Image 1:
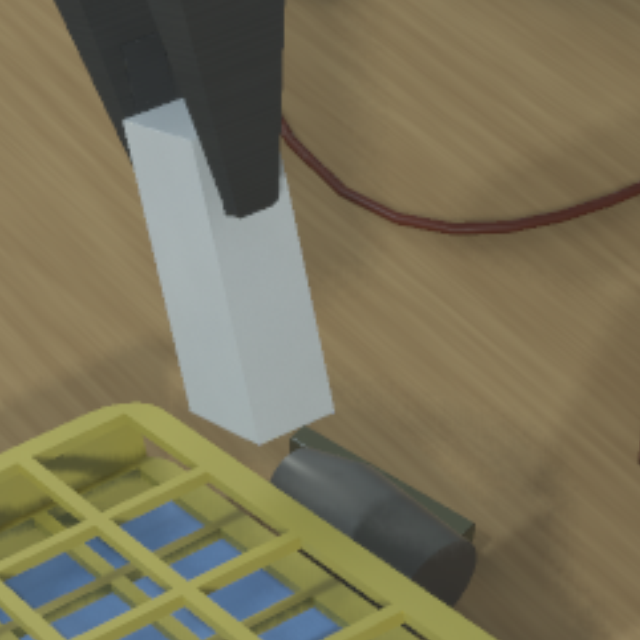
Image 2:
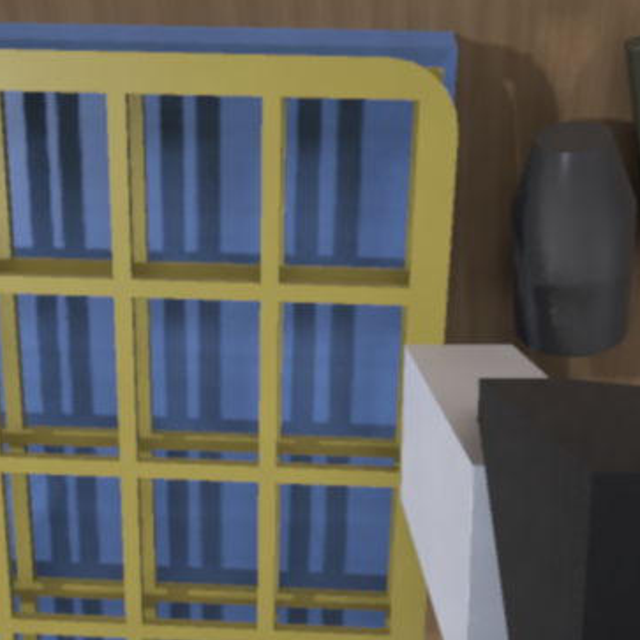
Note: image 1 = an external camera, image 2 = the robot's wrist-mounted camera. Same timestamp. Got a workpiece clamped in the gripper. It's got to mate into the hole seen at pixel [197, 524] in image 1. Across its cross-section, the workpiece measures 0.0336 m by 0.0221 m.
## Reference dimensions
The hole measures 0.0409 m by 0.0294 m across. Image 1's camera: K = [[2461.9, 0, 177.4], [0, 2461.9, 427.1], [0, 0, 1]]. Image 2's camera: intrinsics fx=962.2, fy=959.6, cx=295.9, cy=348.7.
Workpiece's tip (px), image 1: (261, 412)
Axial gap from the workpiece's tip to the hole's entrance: 21.2 mm
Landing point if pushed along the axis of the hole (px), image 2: (445, 389)
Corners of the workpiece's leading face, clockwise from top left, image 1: (190, 412), (263, 380), (334, 412), (259, 445)
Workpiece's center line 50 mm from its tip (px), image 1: (220, 225)
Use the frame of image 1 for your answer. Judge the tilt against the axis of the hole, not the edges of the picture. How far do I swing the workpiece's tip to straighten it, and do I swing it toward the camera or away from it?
6.1°, away from the camera
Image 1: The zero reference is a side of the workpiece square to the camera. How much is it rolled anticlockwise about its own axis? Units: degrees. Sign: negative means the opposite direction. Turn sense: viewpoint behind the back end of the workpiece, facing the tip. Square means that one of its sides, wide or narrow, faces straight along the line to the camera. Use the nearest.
26.8
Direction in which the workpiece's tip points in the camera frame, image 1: [0.21, 0.90, 0.39]
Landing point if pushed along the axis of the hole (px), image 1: (277, 483)
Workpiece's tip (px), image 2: (455, 423)
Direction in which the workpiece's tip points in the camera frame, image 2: [0.00, -0.20, 0.98]
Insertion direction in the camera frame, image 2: [0.05, -0.29, 0.95]
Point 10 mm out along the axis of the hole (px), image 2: (340, 403)
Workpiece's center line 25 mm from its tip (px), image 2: (477, 460)
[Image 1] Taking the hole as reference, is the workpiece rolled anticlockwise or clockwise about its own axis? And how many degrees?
Anticlockwise, 1.3°
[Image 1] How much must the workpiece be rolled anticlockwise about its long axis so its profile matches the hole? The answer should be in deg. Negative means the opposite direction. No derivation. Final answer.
-1.3
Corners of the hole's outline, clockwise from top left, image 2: (278, 301), (408, 305), (399, 472), (275, 467)
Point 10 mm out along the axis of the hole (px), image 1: (189, 490)
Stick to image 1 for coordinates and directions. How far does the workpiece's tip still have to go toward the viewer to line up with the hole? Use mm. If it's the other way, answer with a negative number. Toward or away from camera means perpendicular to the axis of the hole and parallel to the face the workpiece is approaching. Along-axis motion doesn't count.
10.6
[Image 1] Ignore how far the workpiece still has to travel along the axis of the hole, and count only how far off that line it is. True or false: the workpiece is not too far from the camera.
False
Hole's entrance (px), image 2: (340, 388)
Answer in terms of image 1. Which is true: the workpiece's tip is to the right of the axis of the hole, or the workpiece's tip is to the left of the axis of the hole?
Right
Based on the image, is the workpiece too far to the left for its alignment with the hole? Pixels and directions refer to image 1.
No
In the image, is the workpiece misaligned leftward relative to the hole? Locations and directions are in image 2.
No
